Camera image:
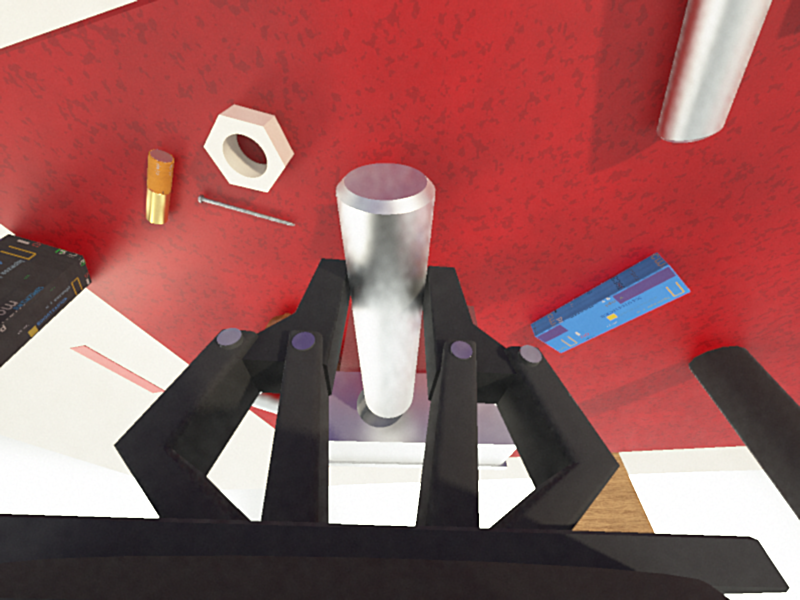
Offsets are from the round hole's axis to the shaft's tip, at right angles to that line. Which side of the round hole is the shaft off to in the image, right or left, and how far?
Right, 4.0 mm
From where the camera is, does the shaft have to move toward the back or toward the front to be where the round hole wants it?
back
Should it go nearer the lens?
No
